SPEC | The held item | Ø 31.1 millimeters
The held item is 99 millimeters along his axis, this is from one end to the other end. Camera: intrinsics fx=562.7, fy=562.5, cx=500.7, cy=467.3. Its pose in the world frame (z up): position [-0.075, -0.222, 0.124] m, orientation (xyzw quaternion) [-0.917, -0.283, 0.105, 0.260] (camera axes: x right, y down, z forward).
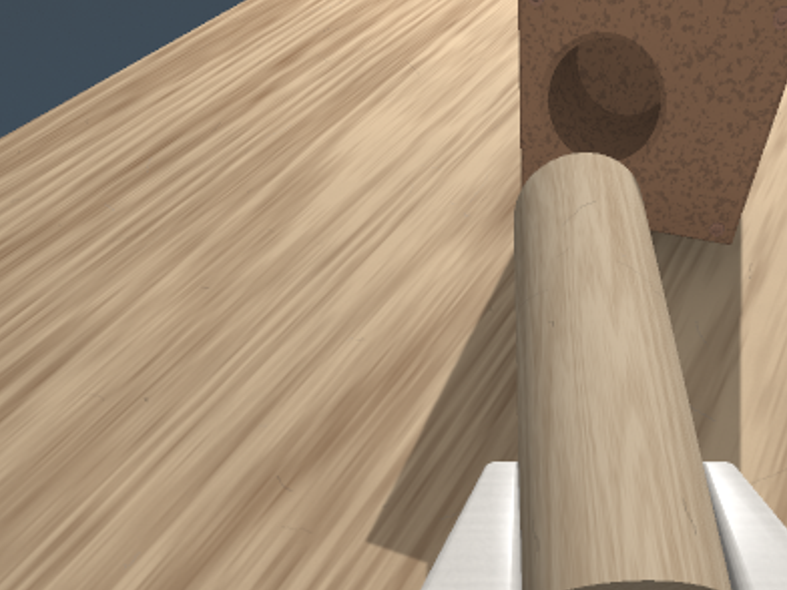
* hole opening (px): (600,109)
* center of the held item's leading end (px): (577,216)
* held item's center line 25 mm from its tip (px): (585,285)
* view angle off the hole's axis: 28°
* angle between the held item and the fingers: 0°
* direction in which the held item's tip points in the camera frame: [0.00, -0.85, 0.53]
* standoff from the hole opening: 41.6 mm
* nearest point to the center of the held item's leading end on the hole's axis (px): (553,193)
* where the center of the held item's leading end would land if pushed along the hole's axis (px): (620,130)

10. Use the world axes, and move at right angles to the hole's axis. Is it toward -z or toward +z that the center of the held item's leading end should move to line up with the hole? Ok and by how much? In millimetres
4.8 mm +z

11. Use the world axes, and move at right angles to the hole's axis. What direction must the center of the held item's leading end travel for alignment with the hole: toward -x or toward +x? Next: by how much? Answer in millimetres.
5.9 mm -x

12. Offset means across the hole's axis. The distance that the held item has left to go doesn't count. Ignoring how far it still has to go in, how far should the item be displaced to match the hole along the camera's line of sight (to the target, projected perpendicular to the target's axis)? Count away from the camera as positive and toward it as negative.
-2.1 mm

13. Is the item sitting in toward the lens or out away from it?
out

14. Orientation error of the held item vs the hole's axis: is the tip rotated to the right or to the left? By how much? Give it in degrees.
19° left

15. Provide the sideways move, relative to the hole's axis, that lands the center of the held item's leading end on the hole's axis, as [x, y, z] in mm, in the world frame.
[-5.9, -1.5, 4.8]

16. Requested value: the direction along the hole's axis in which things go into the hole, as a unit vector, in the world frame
[-0.25, 0.97, 0.00]

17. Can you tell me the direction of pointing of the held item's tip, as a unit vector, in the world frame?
[-0.57, 0.82, 0.00]

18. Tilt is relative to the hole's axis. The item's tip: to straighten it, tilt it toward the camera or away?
Toward, by 8°.
